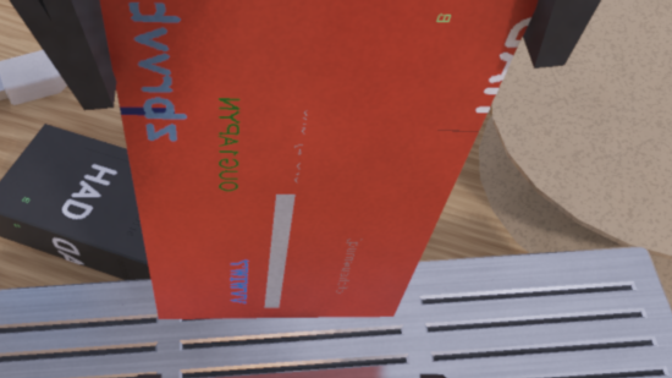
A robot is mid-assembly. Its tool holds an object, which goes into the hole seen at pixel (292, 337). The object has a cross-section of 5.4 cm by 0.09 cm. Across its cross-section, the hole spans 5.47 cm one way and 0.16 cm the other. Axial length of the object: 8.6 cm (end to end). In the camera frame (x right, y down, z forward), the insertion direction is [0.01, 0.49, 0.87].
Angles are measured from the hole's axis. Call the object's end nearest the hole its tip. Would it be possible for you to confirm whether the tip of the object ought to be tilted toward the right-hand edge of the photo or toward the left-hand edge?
It ought to be tilted toward the right-hand edge.
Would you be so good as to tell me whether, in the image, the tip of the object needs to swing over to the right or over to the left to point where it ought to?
It needs to swing 5° over to the right.
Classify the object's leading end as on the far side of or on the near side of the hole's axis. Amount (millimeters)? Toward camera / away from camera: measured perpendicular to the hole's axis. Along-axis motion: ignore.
near side, 1.8 mm
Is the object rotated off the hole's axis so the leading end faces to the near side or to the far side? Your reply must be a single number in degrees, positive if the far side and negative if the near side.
2
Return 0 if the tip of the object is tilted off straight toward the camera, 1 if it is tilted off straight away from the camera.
1
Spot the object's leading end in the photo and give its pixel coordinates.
x=278, y=316
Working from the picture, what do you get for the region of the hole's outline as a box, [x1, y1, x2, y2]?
[185, 327, 399, 347]
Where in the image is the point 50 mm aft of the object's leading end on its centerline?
x=298, y=173
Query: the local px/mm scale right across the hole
4.0
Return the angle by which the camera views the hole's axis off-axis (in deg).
29°
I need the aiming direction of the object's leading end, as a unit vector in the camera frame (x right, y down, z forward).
[-0.08, 0.45, 0.89]
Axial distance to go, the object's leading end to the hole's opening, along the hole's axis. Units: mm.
13.5 mm
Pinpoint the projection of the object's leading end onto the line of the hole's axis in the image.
x=292, y=309
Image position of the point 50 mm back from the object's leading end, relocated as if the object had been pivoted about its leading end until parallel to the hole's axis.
x=270, y=164
